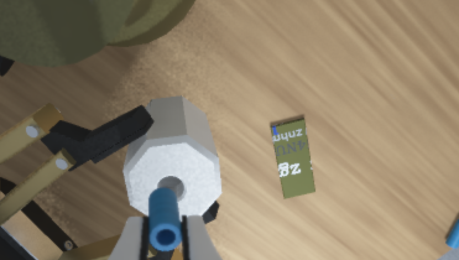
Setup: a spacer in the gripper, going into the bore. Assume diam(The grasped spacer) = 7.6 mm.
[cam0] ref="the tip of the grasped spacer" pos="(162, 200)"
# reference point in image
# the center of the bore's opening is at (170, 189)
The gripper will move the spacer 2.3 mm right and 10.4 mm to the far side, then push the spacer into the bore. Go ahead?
No. Swing the spacer's rear end 3° left, pivoting on its tip. Then make that move, and guide it straight in.
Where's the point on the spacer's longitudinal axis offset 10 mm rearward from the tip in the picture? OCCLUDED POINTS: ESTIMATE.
(164, 220)
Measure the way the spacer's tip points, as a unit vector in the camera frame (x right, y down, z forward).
[-0.11, -0.45, 0.89]
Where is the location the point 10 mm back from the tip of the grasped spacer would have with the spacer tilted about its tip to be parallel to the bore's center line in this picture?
(162, 219)
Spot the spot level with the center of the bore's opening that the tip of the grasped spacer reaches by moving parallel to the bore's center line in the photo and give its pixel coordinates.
(163, 160)
